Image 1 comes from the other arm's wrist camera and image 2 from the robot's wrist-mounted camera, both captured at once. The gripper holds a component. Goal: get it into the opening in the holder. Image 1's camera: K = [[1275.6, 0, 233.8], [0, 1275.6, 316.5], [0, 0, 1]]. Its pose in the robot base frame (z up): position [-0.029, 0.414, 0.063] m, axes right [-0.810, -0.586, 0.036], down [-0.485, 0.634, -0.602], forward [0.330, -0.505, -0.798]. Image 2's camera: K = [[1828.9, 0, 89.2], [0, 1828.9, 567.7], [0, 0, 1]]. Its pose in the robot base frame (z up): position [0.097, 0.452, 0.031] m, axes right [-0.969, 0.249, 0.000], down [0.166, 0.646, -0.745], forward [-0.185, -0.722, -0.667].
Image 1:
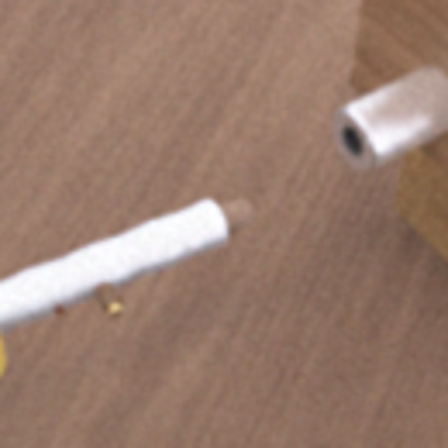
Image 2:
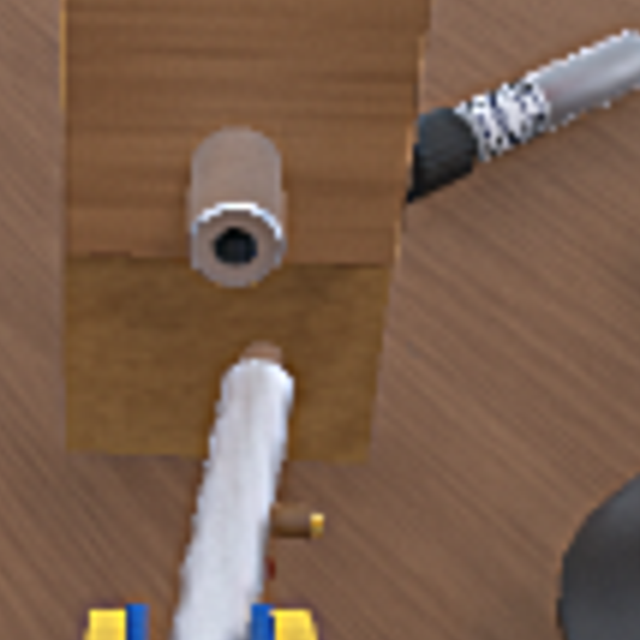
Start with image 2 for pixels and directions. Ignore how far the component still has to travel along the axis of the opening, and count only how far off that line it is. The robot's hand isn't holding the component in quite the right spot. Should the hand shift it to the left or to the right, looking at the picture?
It should shift it to the left.

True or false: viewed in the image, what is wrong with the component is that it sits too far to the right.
True

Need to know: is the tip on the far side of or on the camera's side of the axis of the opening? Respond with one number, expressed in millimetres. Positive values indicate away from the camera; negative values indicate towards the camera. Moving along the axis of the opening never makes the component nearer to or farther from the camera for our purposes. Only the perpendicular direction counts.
-1

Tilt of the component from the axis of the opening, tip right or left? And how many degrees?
Right, 6°

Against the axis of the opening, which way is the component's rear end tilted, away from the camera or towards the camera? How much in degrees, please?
Towards, 1°
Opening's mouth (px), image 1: [352, 141]
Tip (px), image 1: [247, 210]
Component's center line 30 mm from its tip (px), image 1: [65, 282]
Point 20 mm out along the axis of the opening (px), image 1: [251, 193]
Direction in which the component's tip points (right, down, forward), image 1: [0.87, -0.37, 0.33]
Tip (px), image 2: [263, 359]
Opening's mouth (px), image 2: [235, 247]
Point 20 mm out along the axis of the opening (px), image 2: [233, 348]
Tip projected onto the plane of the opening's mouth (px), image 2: [262, 242]
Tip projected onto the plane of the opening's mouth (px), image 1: [365, 149]

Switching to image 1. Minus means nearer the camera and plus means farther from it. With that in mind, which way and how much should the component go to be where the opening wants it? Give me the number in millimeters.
+2 mm

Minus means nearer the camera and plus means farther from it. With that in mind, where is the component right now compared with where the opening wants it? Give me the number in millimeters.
-2 mm
